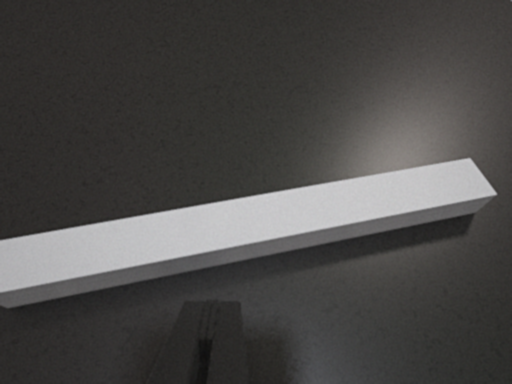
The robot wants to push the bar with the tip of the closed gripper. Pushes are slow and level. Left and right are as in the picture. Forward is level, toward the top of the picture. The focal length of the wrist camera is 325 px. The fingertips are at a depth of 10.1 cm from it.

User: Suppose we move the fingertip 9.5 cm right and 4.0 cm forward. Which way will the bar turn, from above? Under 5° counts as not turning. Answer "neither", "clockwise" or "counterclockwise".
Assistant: neither
